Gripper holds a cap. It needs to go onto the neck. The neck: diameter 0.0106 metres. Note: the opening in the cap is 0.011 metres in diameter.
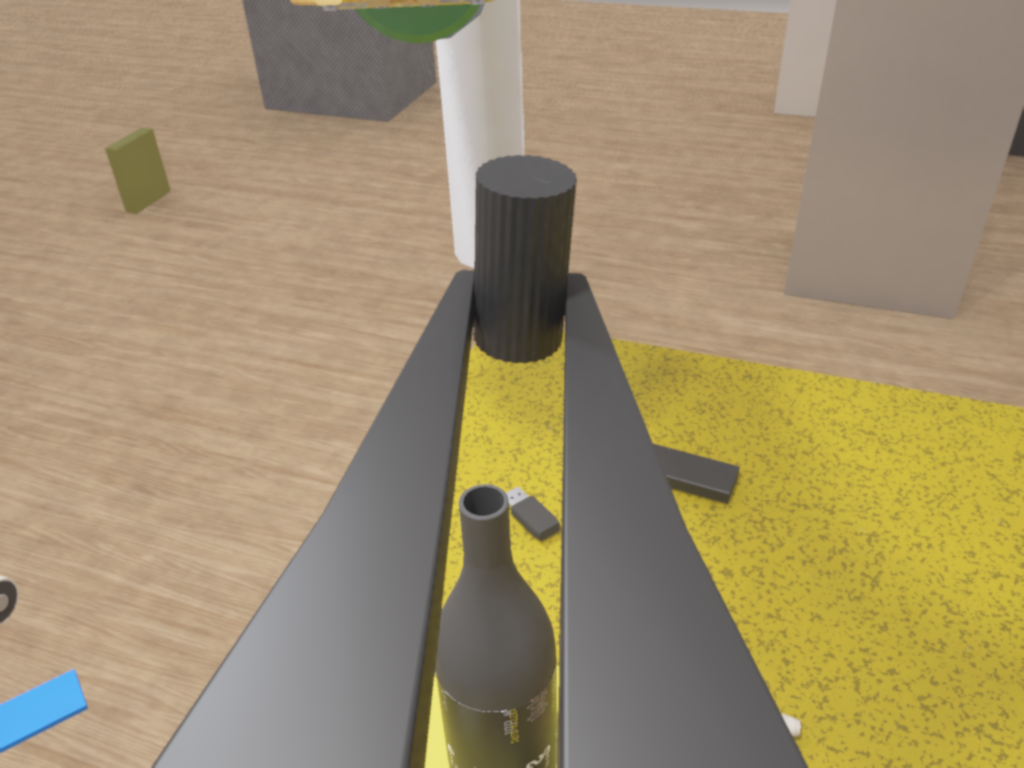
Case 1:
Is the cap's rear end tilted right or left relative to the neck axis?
right

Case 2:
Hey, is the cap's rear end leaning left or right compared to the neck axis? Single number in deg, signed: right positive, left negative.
4

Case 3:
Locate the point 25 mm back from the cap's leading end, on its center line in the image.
(524, 204)

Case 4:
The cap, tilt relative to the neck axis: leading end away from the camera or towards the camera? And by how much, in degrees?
away, 1°

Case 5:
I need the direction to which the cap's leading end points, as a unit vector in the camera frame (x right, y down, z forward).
[-0.04, 0.78, 0.62]

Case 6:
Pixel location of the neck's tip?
(483, 501)

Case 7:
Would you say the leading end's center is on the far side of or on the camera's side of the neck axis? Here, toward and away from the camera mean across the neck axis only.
camera's side

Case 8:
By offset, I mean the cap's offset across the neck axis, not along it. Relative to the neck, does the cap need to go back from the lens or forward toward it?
Back from the lens, 6.0 mm.

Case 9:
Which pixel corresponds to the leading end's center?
(517, 337)

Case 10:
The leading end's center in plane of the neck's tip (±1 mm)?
no

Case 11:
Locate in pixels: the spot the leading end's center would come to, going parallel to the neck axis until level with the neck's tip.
(524, 519)

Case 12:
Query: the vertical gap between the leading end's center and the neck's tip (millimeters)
44.9 mm
